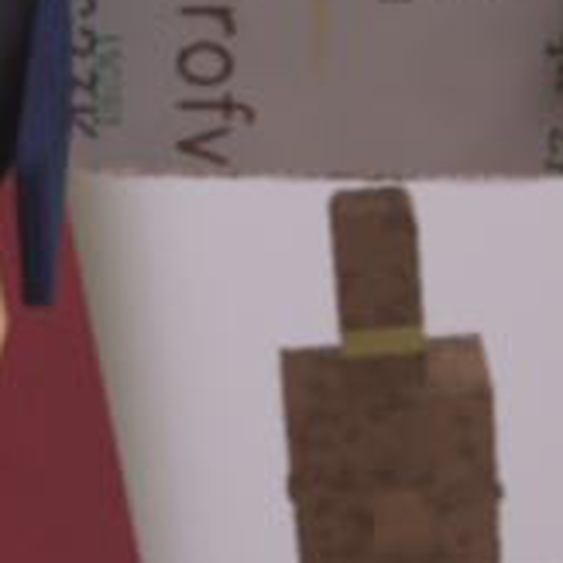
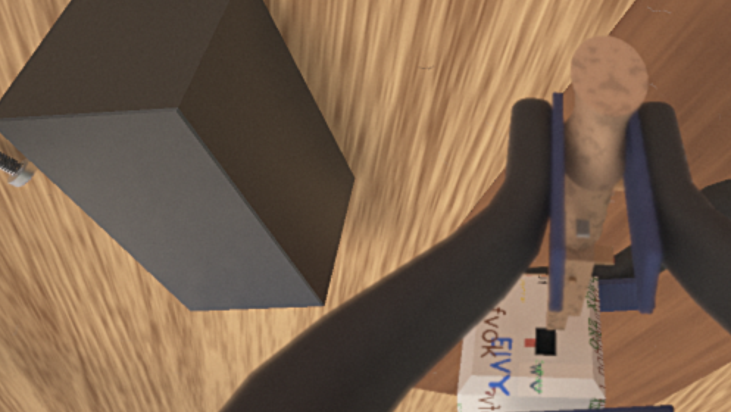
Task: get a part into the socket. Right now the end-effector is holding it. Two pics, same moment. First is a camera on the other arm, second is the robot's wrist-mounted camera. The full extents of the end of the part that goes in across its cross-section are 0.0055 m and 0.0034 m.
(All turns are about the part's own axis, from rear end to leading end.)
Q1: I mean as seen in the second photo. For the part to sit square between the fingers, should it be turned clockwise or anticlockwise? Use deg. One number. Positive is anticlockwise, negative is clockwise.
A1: 0
